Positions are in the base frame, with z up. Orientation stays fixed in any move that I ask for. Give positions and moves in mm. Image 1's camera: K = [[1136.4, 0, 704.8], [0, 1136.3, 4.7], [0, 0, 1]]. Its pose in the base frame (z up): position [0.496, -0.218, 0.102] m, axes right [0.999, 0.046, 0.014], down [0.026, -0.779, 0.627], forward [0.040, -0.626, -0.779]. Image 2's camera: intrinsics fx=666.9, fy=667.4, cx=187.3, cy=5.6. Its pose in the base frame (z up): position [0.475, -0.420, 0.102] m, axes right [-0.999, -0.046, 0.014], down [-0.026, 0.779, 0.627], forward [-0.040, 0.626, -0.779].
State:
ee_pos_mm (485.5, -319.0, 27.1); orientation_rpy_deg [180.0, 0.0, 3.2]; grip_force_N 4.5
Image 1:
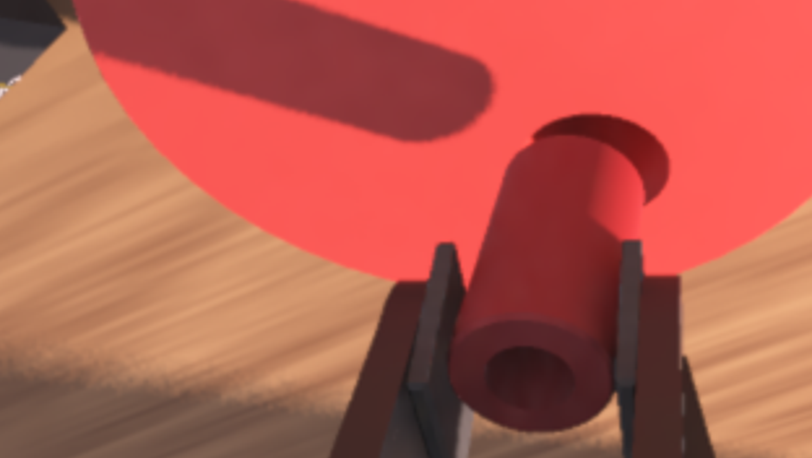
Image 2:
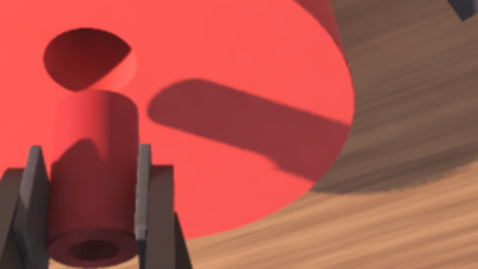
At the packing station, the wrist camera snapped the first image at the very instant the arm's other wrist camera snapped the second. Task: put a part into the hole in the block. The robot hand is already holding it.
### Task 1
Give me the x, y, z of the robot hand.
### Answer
(485.5, -319.0, 27.1)
